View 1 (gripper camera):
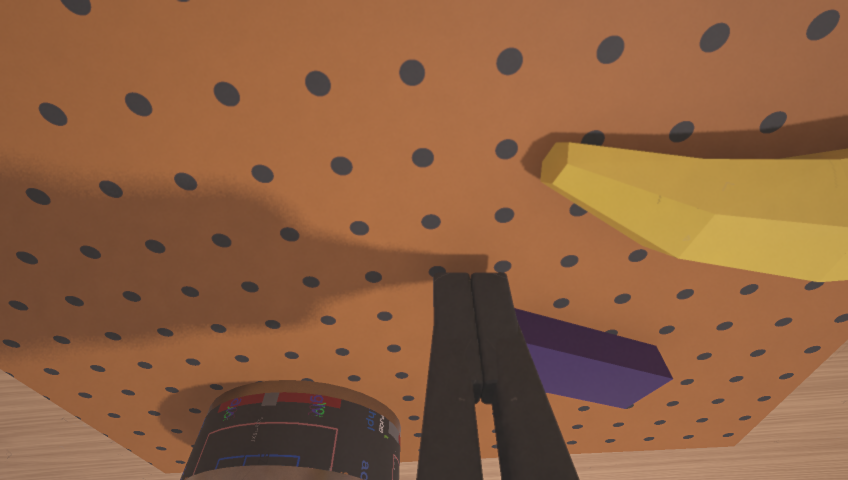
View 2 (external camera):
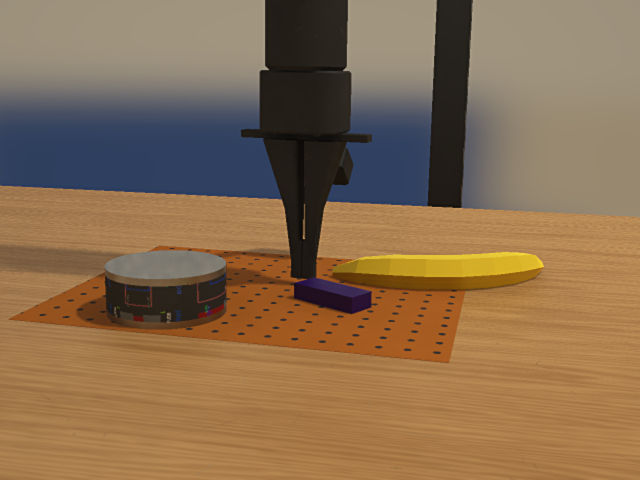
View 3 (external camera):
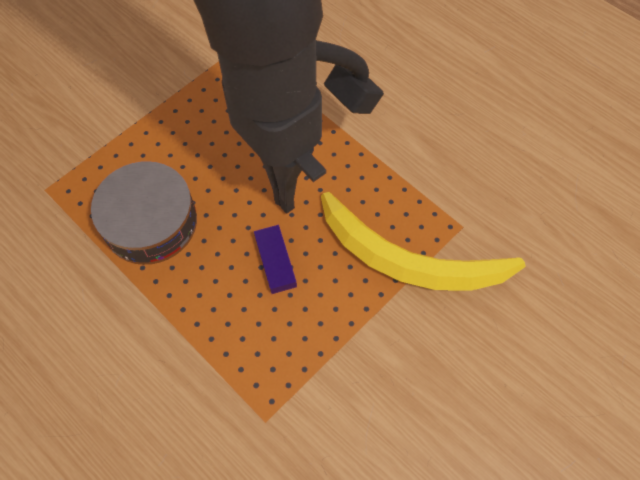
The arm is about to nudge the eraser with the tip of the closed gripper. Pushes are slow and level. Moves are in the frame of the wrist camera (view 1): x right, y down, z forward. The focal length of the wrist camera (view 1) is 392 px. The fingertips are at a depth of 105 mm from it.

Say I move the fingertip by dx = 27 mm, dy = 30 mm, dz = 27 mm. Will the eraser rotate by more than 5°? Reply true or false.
true
